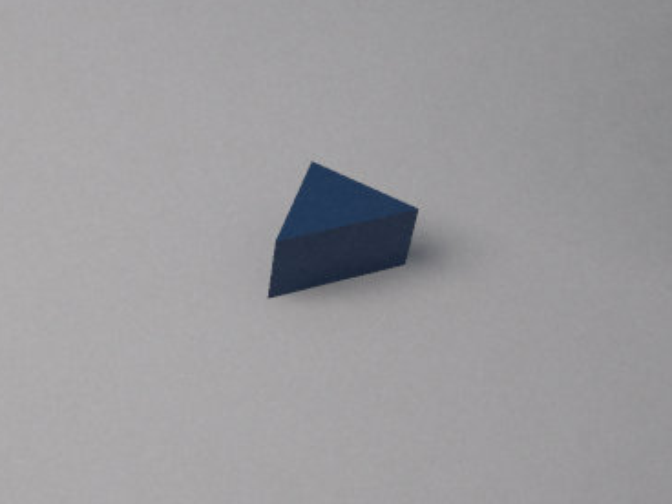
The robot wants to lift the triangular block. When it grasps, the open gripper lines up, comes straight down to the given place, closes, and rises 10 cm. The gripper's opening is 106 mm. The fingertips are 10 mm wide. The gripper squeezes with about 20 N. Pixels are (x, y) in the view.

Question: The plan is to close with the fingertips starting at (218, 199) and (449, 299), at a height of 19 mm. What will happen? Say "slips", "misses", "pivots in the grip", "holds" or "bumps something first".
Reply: holds
